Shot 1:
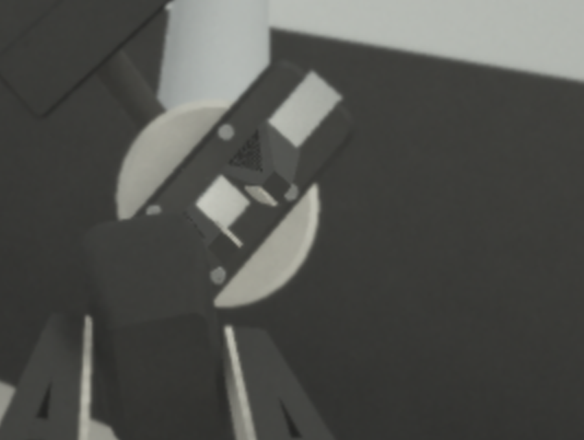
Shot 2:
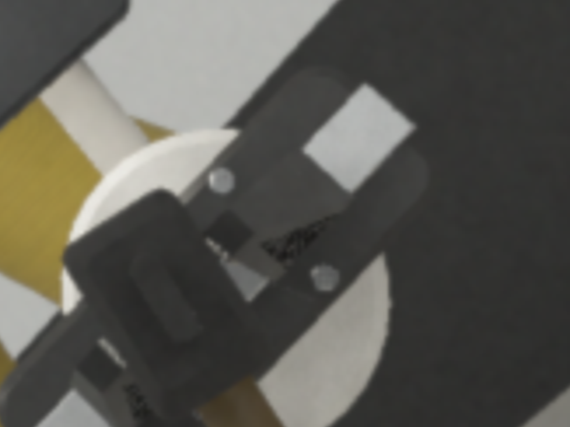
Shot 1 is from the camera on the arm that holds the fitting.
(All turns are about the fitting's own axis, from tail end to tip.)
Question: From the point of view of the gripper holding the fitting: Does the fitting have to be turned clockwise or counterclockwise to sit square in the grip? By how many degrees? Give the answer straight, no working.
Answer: Clockwise, 13 degrees
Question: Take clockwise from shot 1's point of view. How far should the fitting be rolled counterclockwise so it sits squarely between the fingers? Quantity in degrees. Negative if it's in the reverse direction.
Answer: -13
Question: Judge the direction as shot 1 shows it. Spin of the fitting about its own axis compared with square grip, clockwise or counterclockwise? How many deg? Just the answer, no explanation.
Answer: Counterclockwise, 13 degrees
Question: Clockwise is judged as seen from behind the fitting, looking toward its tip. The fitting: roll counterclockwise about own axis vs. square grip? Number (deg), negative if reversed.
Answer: 13
